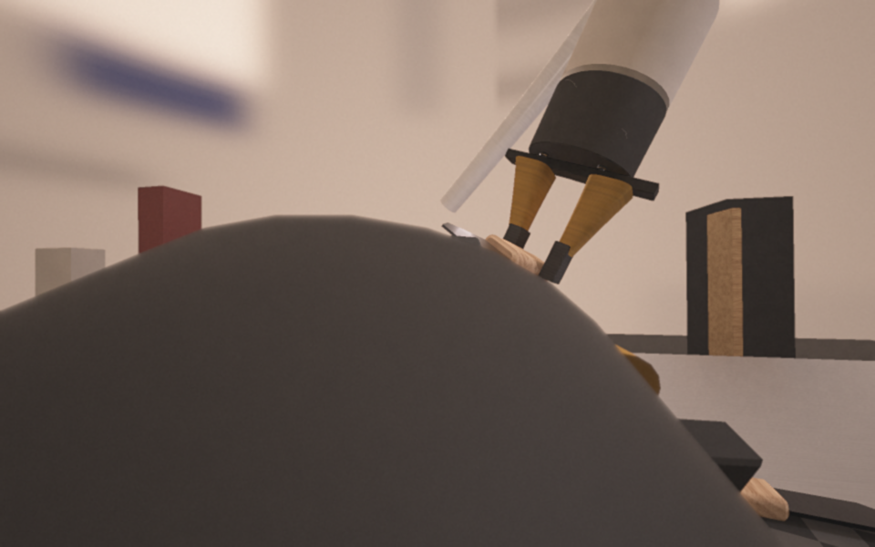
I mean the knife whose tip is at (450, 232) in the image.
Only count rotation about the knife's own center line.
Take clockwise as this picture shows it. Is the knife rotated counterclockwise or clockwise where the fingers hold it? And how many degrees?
Clockwise, 13°

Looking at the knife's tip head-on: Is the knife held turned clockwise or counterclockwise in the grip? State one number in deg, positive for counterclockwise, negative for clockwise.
-13

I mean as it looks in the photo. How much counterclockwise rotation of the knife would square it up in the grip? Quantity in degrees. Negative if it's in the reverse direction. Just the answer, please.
+13

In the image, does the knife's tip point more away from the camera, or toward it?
Toward
